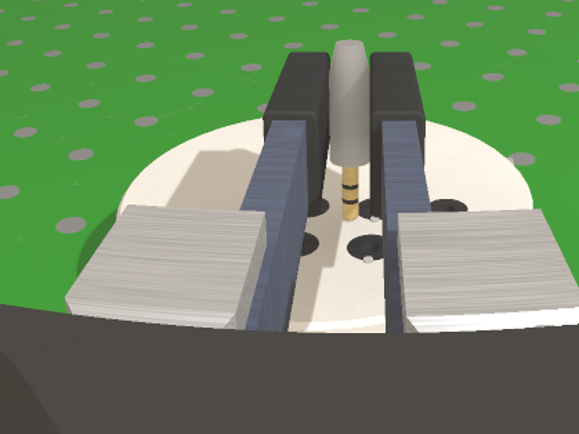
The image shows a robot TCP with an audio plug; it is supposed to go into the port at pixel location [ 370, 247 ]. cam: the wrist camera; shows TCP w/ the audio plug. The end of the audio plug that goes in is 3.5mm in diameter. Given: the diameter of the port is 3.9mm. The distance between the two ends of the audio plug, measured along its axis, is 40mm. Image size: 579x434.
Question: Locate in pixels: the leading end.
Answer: [350, 218]
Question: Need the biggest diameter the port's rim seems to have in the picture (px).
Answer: 19
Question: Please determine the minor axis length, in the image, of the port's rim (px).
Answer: 11
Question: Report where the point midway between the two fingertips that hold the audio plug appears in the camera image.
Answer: [350, 94]
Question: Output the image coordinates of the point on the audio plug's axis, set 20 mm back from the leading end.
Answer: [349, 133]
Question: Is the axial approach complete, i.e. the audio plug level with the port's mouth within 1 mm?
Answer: yes
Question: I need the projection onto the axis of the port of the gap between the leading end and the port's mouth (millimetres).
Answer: 0
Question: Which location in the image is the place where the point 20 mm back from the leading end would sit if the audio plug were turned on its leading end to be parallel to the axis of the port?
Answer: [347, 136]
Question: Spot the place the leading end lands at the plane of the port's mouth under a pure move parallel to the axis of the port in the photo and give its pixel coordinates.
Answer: [350, 219]
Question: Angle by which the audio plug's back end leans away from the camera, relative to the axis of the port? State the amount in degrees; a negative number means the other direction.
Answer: +5
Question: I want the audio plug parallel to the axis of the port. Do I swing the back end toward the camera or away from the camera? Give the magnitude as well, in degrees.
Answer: 5° toward
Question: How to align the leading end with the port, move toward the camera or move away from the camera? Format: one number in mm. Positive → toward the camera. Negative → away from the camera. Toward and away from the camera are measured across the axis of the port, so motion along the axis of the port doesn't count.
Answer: +11
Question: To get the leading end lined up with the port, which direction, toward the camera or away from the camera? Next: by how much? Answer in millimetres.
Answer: 11 mm toward
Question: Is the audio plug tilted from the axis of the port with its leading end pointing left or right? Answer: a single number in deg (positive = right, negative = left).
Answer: -1
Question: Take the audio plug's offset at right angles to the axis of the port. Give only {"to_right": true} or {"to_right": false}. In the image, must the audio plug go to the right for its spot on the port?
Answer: {"to_right": true}
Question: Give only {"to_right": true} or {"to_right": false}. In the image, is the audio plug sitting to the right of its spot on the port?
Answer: {"to_right": false}
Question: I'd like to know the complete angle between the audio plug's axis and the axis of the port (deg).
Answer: 5
